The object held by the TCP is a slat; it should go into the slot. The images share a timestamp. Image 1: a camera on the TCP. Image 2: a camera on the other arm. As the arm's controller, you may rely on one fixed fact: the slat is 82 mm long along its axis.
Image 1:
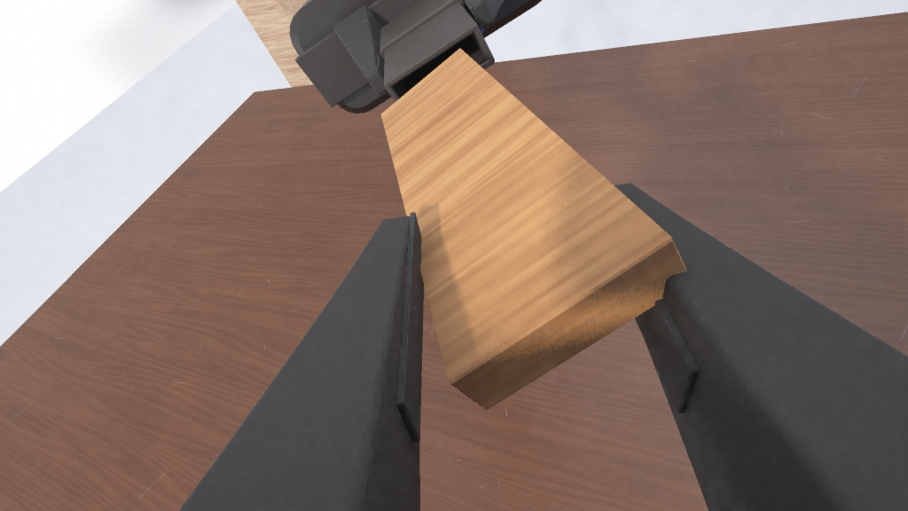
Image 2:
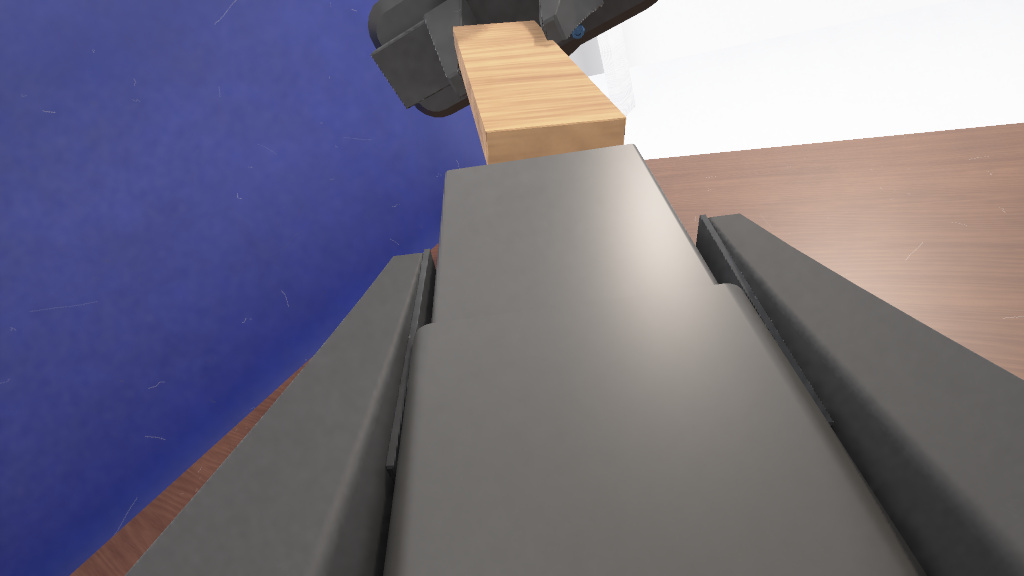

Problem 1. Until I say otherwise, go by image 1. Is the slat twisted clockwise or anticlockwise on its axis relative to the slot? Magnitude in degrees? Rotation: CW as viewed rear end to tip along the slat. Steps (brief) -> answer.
Across its tip, its midline runs from [389, 124] to [468, 60]
Matched to the slot, that would run from [387, 120] to [470, 64]
So it's rolled about 5° anticlockwise
Final answer: 5° anticlockwise
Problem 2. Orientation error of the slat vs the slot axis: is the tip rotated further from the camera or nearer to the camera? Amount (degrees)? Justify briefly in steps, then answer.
If it were straight, the slat would be seen about 18° from end-on
It's seen about 18° from end-on
Its rear end leans 18 - 18 = 0°
Final answer: 0°
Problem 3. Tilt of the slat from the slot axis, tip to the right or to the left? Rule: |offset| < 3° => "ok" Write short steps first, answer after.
Tip at [428, 93]
50 mm back along its center line: [482, 185]
If it were straight, that would be at [452, 200]
The difference has a component of 32.4 px to the right
At about 6.63 px/mm, that's 32.4 / 6.63 = 4.9 mm
Its rear end leans asin(4.9 / 50) = 6° that way, so its tip points to the left
Final answer: Left
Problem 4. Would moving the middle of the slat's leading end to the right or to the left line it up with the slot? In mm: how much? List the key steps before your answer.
Tip at [428, 93], slot at [439, 73]
Gap along the axis ≈ 12.4 mm
Pushed straight in, it lands at [424, 77]
Its miss has a component of 15.6 px to the left
Scale that way ≈ 3.84 px/mm
Offset = 15.6 / 3.84 = 4.1 mm
Final answer: 4.1 mm right
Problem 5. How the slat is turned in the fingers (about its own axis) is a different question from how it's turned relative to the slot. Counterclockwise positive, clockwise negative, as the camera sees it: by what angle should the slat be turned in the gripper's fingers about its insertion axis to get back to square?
-26°
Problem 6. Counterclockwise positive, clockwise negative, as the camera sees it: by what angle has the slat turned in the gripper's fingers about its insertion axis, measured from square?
26°
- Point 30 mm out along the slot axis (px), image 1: [453, 115]
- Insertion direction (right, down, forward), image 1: [-0.12, -0.61, 0.78]
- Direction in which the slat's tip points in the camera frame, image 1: [-0.21, -0.57, 0.80]
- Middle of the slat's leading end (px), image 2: [556, 143]
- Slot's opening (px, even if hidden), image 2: [542, 189]
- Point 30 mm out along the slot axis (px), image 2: [526, 116]
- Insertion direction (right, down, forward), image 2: [0.06, 0.63, -0.77]
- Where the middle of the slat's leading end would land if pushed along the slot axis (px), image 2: [567, 177]
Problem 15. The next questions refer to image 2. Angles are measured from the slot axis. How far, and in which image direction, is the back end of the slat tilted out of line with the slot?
6° to the left
